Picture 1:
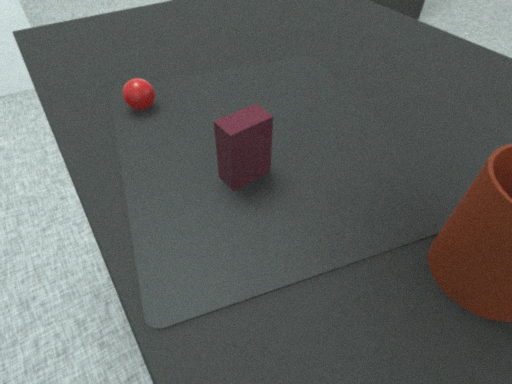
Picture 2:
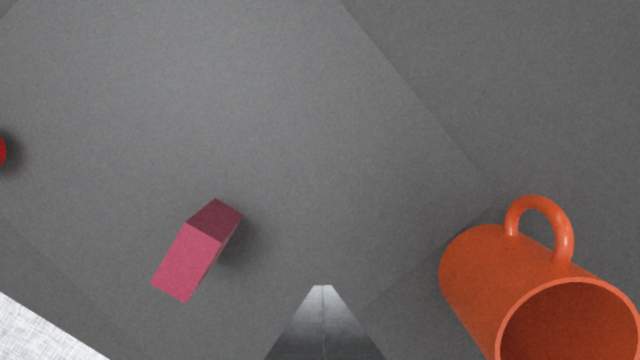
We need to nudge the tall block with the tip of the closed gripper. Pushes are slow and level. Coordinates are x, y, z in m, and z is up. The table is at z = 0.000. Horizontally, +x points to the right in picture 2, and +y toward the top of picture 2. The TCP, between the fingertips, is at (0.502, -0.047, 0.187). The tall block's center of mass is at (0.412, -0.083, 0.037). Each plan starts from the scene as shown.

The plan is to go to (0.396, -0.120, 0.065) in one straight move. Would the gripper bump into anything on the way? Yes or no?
No

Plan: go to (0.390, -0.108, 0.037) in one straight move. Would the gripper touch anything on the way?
Yes
